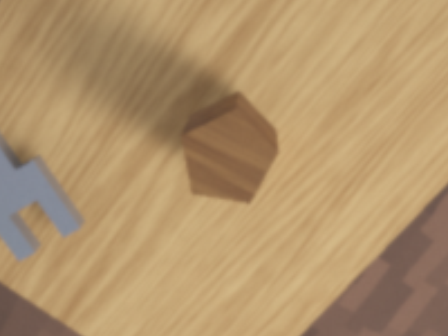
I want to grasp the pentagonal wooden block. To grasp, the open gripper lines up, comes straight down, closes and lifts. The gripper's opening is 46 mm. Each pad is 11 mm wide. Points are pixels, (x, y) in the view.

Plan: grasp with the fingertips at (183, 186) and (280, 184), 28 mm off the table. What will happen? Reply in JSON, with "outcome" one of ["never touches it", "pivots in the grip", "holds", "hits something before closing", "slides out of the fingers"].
{"outcome": "holds"}
